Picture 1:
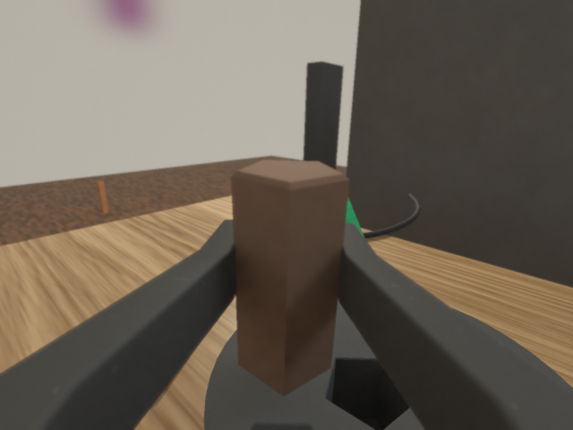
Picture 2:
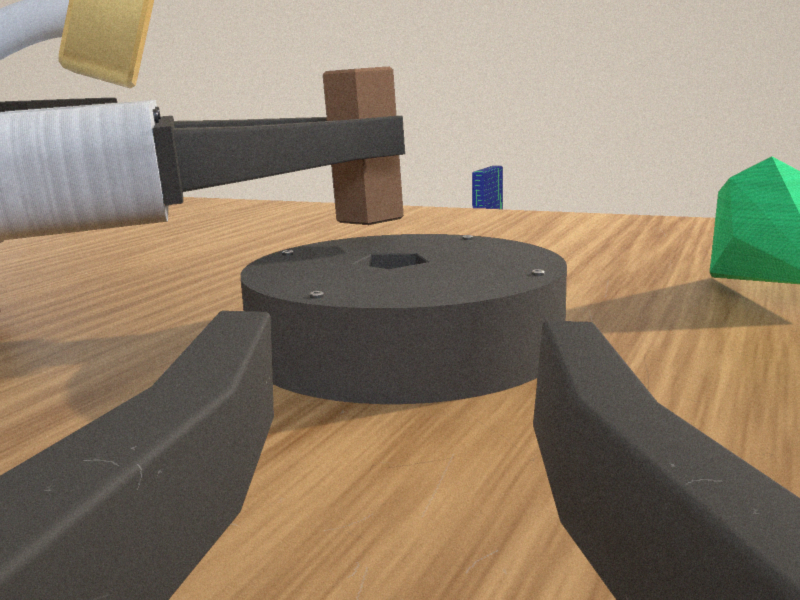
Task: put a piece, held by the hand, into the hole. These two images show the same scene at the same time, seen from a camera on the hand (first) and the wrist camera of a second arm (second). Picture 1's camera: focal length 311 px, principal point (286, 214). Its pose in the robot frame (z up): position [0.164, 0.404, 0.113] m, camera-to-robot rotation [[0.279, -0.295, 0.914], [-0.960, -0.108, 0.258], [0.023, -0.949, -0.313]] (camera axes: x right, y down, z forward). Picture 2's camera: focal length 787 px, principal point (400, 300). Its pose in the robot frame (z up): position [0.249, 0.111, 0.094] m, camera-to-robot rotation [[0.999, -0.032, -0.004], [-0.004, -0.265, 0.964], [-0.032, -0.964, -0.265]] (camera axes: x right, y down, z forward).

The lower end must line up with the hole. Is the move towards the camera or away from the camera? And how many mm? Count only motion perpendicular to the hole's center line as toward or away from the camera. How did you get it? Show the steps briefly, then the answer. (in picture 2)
Picture 2: lower end at (371, 219), hole at (391, 260)
Picture 1: lower end at (284, 357), hole at (367, 386)
Let g be the gap along the axis, d the offset away from picture 2's camera, and s the offset to the right in picture 2
s ≈ -7.3 mm
In picture 2 it looks 16.6 mm out along the axis: 0.98 g + 0.22 d = 16.6
In picture 1 it looks -24.8 mm across the axis (right is positive): -1.0 d - 0.09 s = -24.8
Solving: g = 11.2 mm, d = 25.5 mm
=> 25.5 mm towards

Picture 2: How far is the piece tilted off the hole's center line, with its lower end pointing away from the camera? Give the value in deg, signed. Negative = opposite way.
1

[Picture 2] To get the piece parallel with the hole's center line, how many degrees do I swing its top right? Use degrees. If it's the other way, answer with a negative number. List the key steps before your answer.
Lower end at (371, 219)
50 mm back along its center line: (360, 90)
If it were straight, that would be at (365, 90)
The difference has a component of 5.2 px left
At about 2.61 px/mm, that's 5.2 / 2.61 = 2.0 mm
Its top leans asin(2.0 / 50) = 2° that way, so its lower end points right
=> 2
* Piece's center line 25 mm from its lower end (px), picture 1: (286, 287)
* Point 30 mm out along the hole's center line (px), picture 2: (388, 179)
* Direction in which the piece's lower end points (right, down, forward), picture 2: [0.07, 0.96, 0.28]
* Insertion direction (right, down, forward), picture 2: [0.03, 0.96, 0.26]
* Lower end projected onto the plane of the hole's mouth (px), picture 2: (372, 247)
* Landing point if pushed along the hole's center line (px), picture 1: (284, 386)
